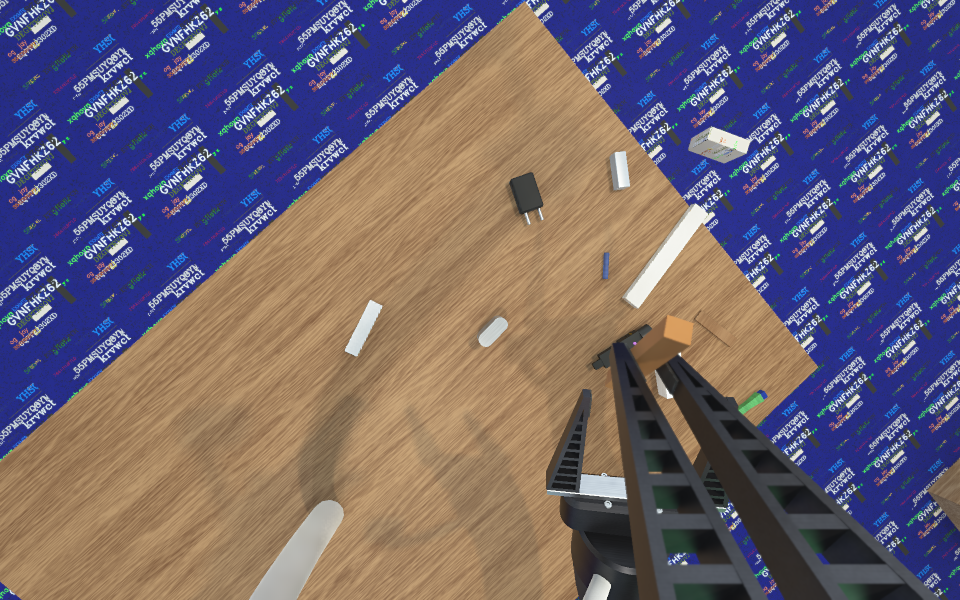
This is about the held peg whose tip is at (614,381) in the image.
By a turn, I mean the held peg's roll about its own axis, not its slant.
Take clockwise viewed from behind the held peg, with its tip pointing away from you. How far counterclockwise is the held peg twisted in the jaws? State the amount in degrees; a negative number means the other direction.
-22
